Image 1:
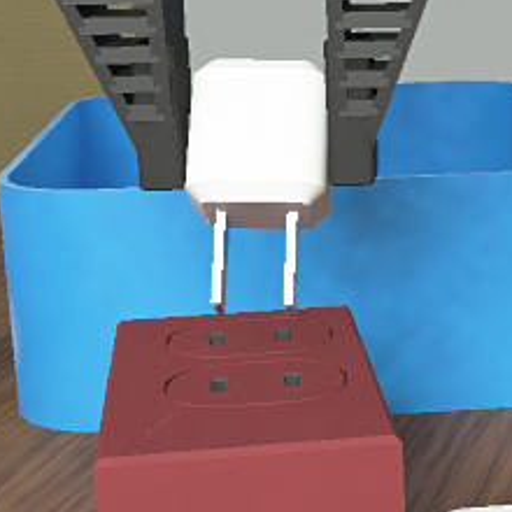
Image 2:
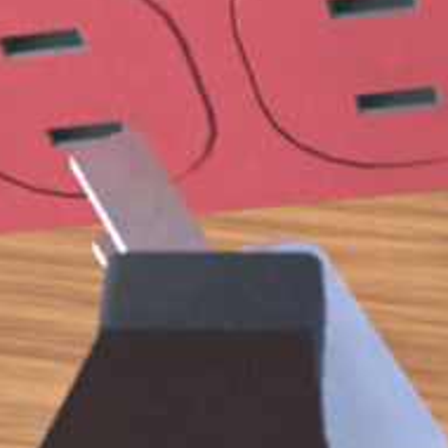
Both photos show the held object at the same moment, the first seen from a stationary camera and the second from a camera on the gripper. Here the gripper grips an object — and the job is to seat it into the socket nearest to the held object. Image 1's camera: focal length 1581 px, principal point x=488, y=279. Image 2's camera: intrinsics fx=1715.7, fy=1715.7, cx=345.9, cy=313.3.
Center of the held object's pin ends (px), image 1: x=253, y=310
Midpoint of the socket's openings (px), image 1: x=256, y=382
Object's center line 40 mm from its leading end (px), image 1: x=264, y=100
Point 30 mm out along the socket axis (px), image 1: x=246, y=214
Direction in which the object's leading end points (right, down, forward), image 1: [-0.01, 0.96, -0.29]
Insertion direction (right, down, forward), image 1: [0.02, 0.97, 0.24]
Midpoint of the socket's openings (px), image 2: x=66, y=91
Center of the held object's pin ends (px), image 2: x=113, y=186
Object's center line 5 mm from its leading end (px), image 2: x=137, y=227
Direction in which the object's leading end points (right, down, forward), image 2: [-0.48, -0.74, 0.47]
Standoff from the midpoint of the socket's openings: 11.6 mm
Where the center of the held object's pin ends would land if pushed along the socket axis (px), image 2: x=126, y=87
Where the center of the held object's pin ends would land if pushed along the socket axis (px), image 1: x=257, y=372

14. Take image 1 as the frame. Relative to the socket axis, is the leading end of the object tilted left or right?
Left

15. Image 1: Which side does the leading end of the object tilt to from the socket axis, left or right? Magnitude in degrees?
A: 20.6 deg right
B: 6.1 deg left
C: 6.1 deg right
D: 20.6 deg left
B

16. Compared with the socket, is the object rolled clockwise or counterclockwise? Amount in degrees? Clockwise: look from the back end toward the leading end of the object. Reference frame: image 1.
Clockwise, 9.2 deg

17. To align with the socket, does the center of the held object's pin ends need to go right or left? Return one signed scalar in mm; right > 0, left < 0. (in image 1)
-0.3

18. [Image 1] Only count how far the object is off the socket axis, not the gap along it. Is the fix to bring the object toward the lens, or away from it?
Toward the lens, 5.7 mm.

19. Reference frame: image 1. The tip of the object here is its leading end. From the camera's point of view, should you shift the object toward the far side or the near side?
The near side

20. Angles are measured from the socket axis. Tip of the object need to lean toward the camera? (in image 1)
No

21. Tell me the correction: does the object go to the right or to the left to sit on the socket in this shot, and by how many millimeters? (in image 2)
To the left, 5.4 millimeters

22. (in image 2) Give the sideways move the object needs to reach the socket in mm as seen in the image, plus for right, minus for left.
-5.4 mm
